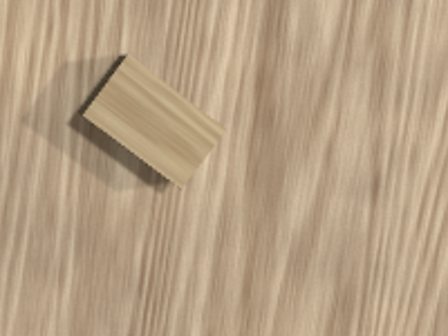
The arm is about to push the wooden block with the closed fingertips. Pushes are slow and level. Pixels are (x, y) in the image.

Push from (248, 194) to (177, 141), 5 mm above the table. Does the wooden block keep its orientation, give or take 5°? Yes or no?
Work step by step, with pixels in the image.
In the image, it goes mostly left.
The center of mass is at (150, 120).
The push's line passes through the center of mass.
Pushing left, through the center of mass, slides it with almost no turn.
Answer: Yes
